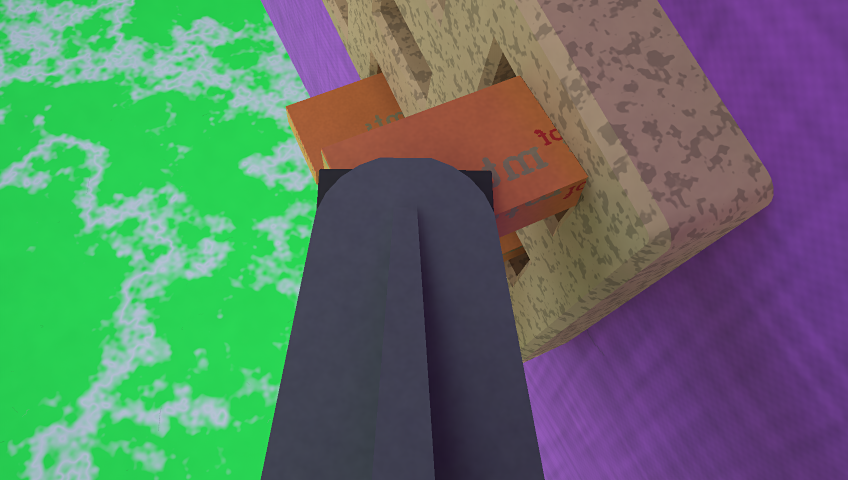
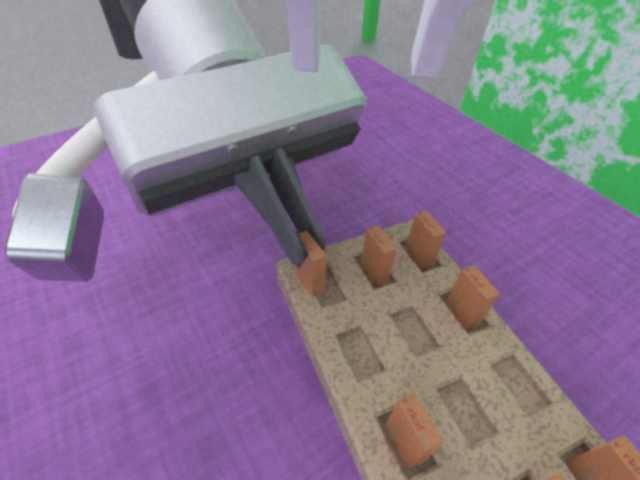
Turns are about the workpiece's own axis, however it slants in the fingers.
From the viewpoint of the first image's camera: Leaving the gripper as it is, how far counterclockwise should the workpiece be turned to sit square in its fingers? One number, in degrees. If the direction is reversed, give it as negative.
0
